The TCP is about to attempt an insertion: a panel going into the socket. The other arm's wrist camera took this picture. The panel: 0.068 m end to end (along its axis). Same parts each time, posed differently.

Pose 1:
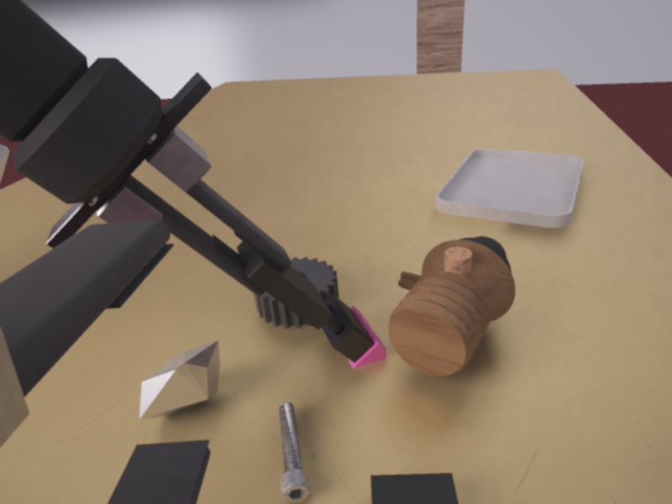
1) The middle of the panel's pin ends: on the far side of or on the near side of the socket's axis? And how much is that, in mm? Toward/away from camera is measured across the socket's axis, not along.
0.0 mm
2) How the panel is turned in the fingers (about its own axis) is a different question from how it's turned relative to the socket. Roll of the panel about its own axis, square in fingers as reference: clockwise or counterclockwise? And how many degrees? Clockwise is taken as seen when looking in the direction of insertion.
0 degrees
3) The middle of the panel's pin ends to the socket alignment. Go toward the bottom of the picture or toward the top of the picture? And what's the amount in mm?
0.0 mm
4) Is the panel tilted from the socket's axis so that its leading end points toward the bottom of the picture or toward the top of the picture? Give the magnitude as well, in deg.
0 degrees
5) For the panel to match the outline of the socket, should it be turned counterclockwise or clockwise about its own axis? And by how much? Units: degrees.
0 degrees
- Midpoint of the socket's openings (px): (333, 319)
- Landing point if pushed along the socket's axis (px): (333, 319)

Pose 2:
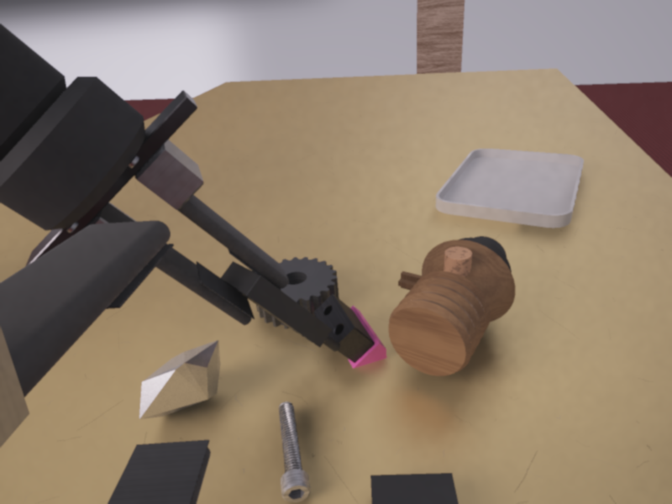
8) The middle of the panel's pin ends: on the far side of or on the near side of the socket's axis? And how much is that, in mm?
9.0 mm to the near side
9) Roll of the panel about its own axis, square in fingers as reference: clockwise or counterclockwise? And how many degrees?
20 degrees counterclockwise
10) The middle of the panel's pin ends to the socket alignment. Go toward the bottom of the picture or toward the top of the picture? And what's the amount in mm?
12.0 mm up
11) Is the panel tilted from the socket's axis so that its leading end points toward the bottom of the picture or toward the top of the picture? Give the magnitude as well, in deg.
0 degrees
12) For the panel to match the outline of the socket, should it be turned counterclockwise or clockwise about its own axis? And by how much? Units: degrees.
20 degrees clockwise
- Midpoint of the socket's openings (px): (333, 319)
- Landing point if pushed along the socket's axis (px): (328, 342)

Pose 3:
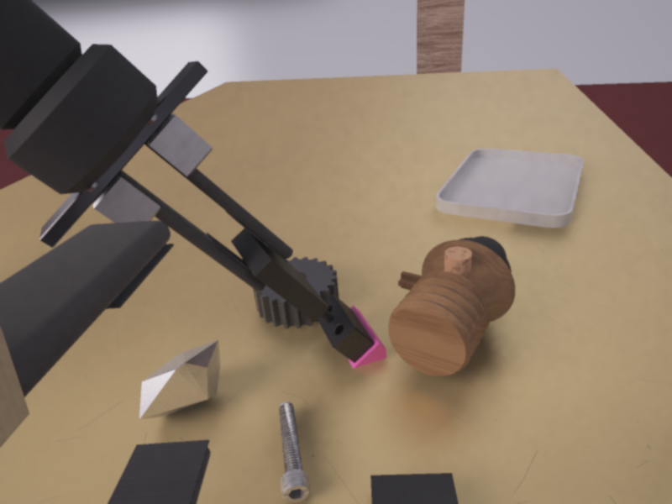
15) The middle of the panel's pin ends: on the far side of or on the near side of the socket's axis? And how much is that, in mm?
7.0 mm to the far side
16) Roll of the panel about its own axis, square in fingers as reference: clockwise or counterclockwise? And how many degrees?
7 degrees clockwise
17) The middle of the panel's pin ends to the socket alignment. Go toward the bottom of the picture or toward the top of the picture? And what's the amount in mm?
1.0 mm down
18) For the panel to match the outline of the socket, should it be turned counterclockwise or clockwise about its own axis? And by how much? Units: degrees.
3 degrees clockwise
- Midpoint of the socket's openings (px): (333, 319)
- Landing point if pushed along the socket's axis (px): (328, 313)

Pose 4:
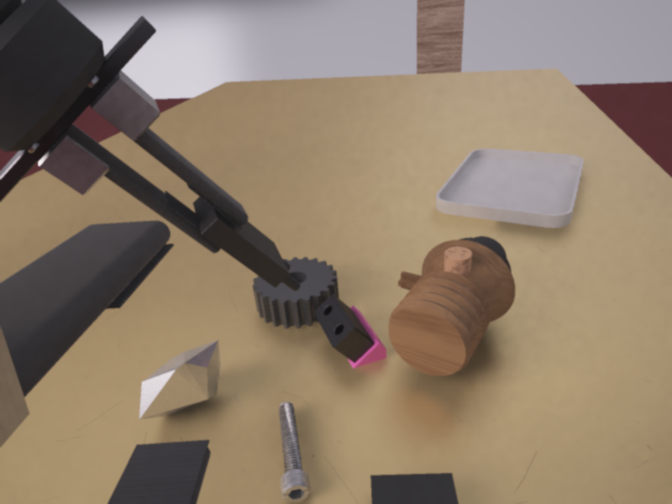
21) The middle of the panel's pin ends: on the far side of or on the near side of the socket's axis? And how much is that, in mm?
18.4 mm to the far side
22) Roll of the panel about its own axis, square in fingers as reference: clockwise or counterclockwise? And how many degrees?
3 degrees clockwise
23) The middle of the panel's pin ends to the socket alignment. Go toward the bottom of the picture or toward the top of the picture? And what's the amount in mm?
4.5 mm down
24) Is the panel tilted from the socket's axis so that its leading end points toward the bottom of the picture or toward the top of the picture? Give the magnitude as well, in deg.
1 degree up
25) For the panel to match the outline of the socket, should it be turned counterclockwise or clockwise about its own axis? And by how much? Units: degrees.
2 degrees counterclockwise
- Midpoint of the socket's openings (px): (333, 319)
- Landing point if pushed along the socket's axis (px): (323, 302)

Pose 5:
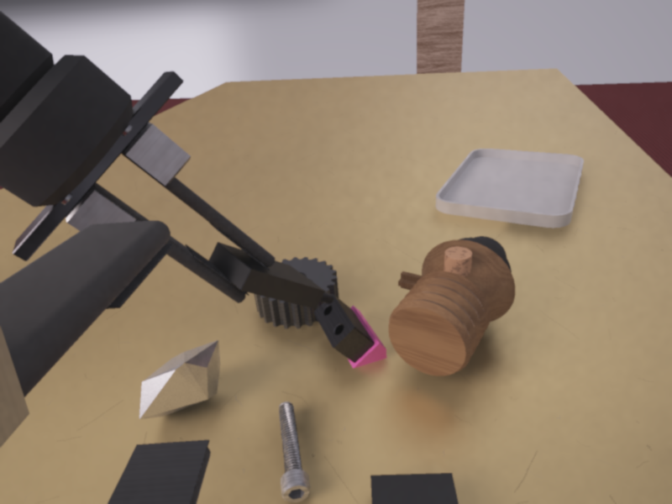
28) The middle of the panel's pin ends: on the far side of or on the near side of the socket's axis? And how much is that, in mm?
10.6 mm to the far side
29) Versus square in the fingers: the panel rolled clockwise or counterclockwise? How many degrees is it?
2 degrees counterclockwise
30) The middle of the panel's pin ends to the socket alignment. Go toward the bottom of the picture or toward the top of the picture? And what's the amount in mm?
8.2 mm down
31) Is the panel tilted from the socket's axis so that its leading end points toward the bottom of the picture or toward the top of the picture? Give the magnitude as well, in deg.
16 degrees up
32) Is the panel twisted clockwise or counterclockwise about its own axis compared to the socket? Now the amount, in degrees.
12 degrees counterclockwise
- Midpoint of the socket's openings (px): (333, 319)
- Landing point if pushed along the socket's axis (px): (333, 301)

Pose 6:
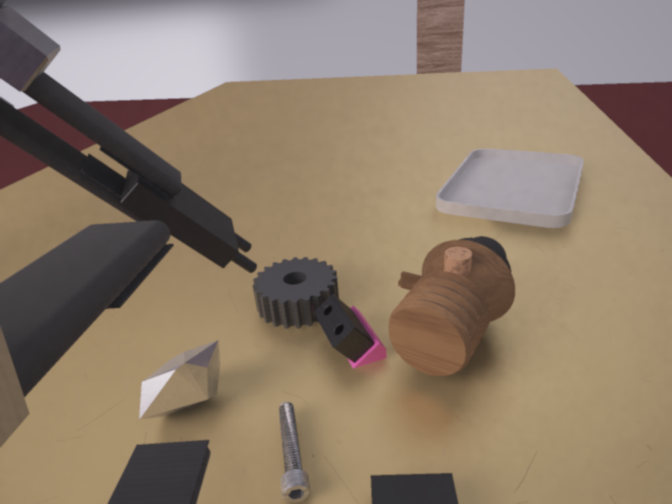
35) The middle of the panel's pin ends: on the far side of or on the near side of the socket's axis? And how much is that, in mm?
2.1 mm to the near side
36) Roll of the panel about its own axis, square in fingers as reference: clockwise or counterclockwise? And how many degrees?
0 degrees
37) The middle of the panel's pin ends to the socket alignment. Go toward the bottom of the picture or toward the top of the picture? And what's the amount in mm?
1.0 mm up
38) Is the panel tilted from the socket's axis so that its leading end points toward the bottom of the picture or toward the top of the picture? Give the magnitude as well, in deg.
3 degrees up
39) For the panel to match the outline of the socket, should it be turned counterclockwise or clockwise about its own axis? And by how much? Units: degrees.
5 degrees counterclockwise
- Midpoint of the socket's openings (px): (333, 319)
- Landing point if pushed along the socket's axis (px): (333, 322)

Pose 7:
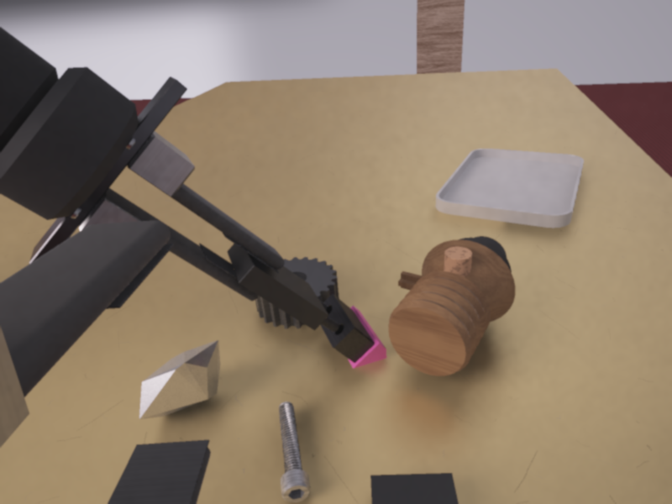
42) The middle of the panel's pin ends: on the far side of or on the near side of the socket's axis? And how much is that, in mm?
2.0 mm to the near side
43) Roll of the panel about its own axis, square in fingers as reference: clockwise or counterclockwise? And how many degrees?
5 degrees clockwise
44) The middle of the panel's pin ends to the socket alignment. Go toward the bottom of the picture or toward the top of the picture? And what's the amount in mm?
0.5 mm up
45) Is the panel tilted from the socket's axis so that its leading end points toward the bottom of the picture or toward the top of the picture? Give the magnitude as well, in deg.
3 degrees up
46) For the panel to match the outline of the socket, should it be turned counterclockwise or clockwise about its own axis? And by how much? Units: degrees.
1 degree clockwise
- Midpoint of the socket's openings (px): (333, 319)
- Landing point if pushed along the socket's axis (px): (334, 321)

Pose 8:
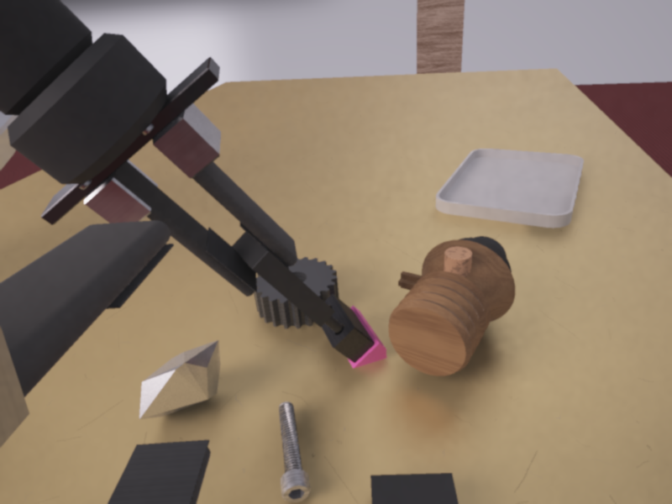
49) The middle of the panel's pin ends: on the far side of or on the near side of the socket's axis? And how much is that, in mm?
6.2 mm to the near side
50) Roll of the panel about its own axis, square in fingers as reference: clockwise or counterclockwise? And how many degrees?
23 degrees counterclockwise
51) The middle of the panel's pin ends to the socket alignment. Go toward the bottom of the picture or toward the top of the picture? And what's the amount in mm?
1.5 mm up
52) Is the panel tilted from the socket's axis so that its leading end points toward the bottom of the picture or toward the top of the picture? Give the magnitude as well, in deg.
3 degrees down
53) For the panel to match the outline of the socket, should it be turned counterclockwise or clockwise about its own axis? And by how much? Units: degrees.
10 degrees clockwise
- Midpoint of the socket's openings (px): (333, 319)
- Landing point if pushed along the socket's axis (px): (336, 325)
